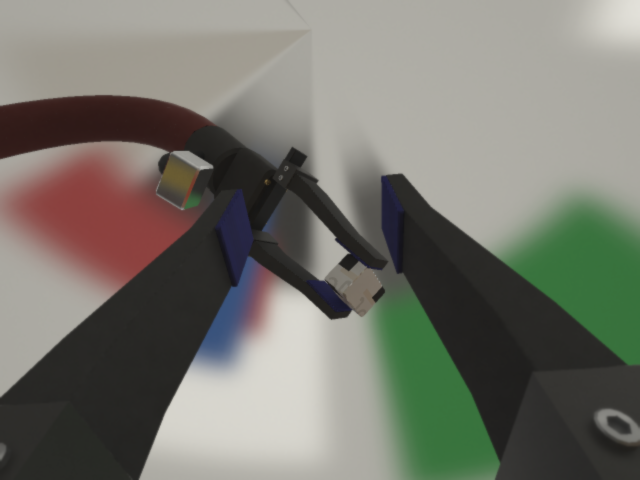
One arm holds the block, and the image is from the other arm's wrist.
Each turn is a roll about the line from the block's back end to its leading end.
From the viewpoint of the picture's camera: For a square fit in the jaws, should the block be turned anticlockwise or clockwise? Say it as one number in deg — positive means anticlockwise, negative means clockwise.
+23
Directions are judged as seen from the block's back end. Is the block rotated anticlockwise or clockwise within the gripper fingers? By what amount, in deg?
23° anticlockwise
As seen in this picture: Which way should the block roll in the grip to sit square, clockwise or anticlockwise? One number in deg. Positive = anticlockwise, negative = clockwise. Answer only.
+23
